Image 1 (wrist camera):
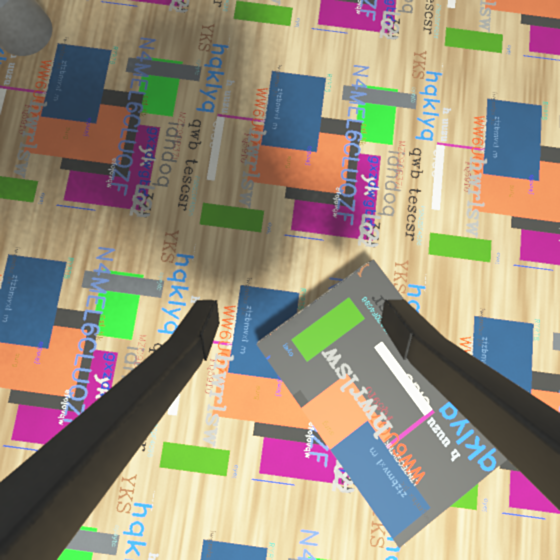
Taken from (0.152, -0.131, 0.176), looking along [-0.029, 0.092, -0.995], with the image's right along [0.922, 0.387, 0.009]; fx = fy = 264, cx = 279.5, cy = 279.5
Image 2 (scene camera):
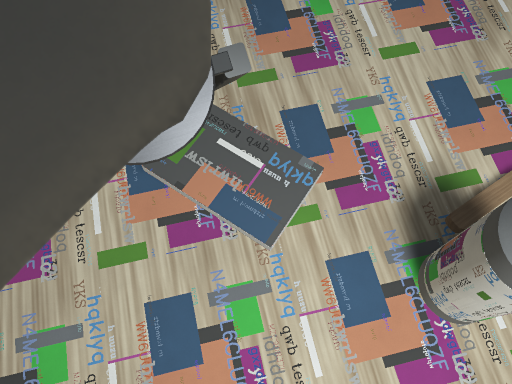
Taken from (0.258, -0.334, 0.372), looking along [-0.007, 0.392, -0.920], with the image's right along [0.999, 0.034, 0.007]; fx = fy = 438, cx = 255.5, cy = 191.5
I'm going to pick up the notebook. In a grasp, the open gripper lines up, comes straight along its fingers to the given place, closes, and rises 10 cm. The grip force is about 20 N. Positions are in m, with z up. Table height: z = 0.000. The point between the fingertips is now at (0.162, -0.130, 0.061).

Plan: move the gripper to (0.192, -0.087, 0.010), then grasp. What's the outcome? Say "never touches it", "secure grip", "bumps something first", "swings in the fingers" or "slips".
slips

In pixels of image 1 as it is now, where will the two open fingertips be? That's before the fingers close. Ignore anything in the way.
(307, 266) and (418, 265)

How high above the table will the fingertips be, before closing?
0.010 m

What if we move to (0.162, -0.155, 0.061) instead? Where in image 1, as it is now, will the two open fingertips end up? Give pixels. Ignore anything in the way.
(193, 368) and (360, 367)

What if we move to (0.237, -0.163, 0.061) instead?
(351, 456) and (521, 455)

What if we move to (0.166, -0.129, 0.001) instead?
(244, 311) and (352, 310)

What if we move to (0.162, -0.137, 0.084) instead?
(193, 334) and (400, 334)

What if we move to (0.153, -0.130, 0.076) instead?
(188, 303) and (375, 302)

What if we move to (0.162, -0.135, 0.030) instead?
(227, 319) and (356, 319)
